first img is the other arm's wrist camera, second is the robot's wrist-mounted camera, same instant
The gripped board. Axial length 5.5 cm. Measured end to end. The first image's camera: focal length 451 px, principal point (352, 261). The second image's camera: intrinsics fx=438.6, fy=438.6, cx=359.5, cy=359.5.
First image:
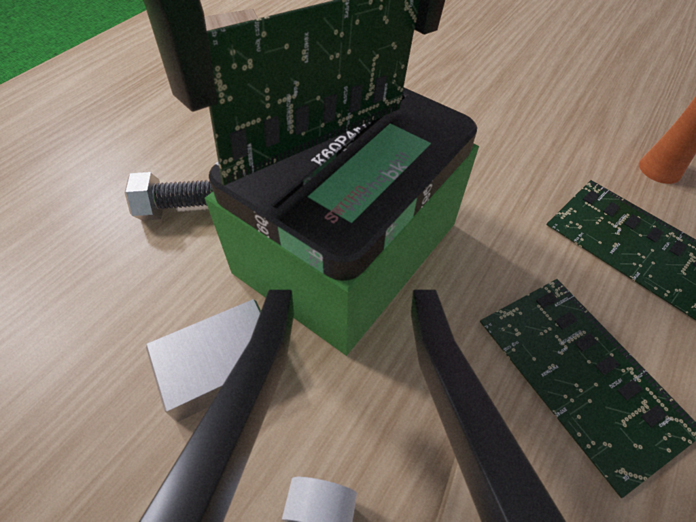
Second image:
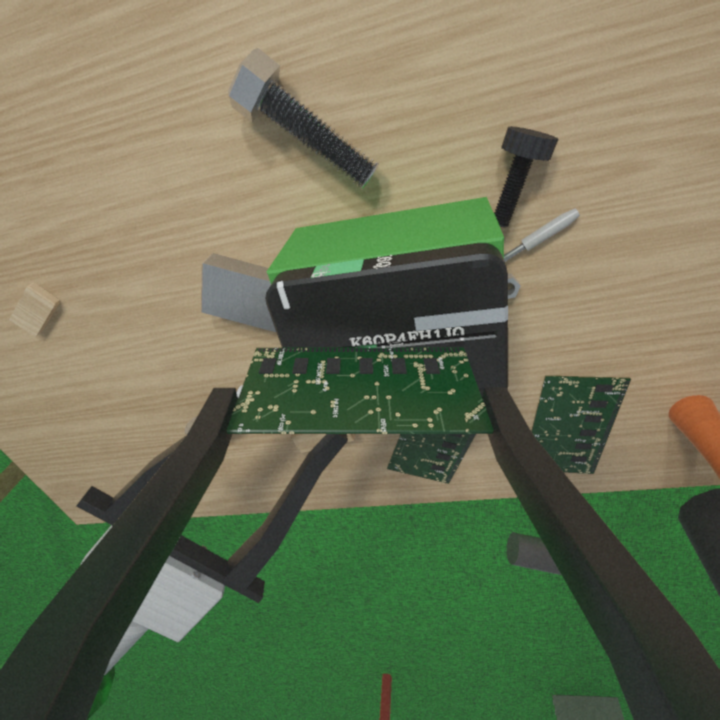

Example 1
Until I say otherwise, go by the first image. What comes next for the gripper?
Swing the gripped board's tail end 4° left and 5° toward the camera, pivoting on its leading end. Turn it 11° counterclockwise, as seen from its tail end. Shift the gripped board 11.4 mm right and 7.5 mm away from the camera. Then slide it straight in.
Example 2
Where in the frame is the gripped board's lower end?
(321, 142)
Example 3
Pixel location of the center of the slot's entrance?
(347, 143)
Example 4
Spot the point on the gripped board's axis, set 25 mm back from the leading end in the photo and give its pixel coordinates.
(323, 86)
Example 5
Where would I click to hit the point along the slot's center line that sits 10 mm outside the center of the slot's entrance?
(347, 125)
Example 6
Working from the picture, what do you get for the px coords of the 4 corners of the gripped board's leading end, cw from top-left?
(227, 181), (393, 109), (396, 110), (229, 183)
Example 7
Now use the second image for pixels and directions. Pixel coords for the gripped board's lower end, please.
(360, 348)
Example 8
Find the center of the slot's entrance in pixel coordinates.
(390, 344)
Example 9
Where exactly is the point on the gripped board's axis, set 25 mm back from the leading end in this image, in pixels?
(360, 381)
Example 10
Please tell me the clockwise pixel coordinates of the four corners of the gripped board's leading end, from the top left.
(261, 347), (458, 347), (457, 350), (262, 350)
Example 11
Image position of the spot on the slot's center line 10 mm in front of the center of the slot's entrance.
(389, 357)
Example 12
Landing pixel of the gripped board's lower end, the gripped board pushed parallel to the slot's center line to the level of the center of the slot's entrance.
(361, 340)
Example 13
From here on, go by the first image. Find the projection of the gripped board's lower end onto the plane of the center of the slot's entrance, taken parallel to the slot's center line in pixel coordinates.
(321, 155)
